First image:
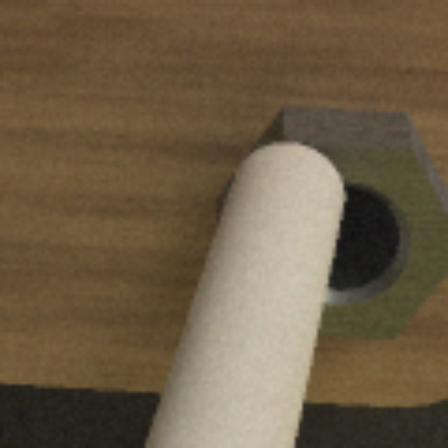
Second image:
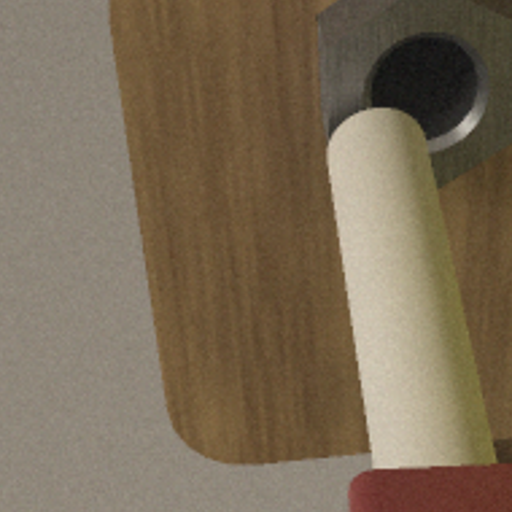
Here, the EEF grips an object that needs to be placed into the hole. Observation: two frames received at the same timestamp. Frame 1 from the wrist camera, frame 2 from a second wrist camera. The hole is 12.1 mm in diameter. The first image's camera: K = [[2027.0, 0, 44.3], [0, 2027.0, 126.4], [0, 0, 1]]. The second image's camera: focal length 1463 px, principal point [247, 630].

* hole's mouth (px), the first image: [340, 243]
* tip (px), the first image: [287, 194]
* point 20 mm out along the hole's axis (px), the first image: [349, 344]
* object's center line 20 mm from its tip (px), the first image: [263, 286]
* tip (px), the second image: [376, 151]
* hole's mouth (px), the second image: [425, 94]
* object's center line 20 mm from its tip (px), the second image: [397, 266]
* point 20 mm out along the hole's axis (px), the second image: [455, 185]
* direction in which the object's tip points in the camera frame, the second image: [-0.06, -0.80, 0.60]
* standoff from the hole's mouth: 0.9 mm
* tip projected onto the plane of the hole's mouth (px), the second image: [375, 147]
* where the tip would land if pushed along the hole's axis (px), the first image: [287, 190]
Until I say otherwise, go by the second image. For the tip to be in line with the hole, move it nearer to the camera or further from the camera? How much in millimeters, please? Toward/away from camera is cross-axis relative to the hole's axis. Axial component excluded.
4.1 mm nearer
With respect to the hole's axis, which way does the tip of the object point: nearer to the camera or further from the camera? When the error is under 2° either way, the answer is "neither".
nearer
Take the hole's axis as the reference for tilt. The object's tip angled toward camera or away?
toward
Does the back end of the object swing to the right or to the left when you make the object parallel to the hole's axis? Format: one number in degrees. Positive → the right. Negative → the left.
3
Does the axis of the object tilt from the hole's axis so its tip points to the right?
yes
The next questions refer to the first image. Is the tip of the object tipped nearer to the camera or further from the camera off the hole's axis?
further
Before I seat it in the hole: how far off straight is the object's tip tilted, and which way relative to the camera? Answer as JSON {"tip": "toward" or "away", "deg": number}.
{"tip": "away", "deg": 2}
